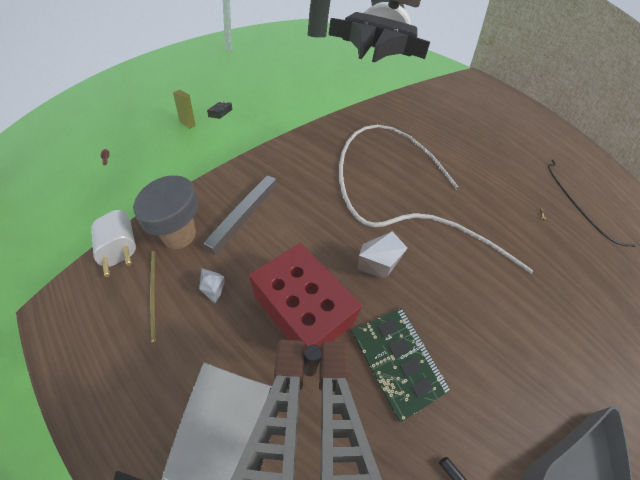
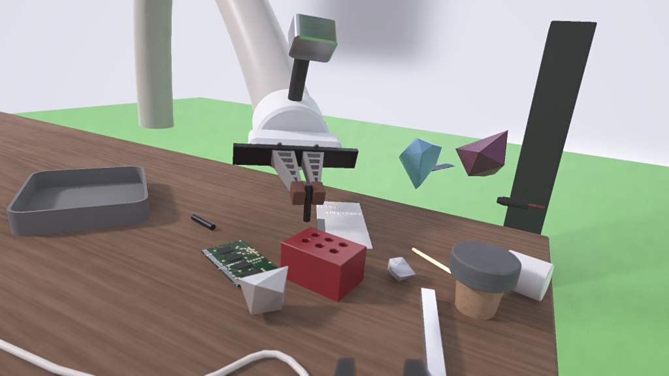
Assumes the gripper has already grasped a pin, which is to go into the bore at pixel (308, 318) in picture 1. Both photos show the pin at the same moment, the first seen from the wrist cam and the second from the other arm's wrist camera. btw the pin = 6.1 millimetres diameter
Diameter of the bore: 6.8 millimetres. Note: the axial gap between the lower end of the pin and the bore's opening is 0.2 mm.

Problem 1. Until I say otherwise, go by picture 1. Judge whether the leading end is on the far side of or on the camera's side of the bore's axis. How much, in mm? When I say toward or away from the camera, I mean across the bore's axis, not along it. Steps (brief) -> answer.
Picture 1: leading end at (309, 370), bore at (308, 318)
Picture 2: leading end at (306, 220), bore at (315, 234)
Let g be the gap along the axis, d the offset away from picture 1's camera, and s the offset to the right in picture 1
s ≈ 3.7 mm
In picture 1 it looks -23.8 mm out along the axis: 0.37 g + 0.93 d - 0.03 s = -23.8
In picture 2 it looks 10.9 mm out along the axis: 0.9 g - 0.43 d - 0.07 s = 10.9
Solving: g = 0.2 mm, d = -25.5 mm
Answer: Camera's side, 25.5 mm
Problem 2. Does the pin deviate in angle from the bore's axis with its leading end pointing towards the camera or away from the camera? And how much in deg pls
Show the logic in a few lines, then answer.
If it were straight, the pin would be seen about 11° from end-on
It's seen about 12° from end-on
Its top leans 12 - 11 = 1° away from the camera, so its leading end points towards the camera
Answer: Towards, 1°
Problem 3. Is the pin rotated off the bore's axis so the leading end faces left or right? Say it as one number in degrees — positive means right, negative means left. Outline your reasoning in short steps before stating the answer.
Leading end at (309, 370)
30 mm back along its center line: (313, 353)
If it were straight, that would be at (312, 354)
The difference has a component of 0.0 px right
At about 2.82 px/mm, that's 0.0 / 2.82 = 0.0 mm
Its top leans asin(0.0 / 30) = 0° that way
Answer: 0
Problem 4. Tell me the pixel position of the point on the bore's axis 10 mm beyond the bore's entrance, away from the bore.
(308, 310)
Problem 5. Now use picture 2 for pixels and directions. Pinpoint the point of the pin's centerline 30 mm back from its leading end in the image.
(308, 186)
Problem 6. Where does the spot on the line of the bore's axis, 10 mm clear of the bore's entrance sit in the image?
(316, 222)
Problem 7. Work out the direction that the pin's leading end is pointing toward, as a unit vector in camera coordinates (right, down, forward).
[-0.07, 0.94, 0.33]
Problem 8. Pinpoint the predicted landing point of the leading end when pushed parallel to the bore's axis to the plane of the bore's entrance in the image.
(306, 221)
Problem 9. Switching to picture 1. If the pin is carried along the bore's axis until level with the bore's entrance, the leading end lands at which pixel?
(309, 370)
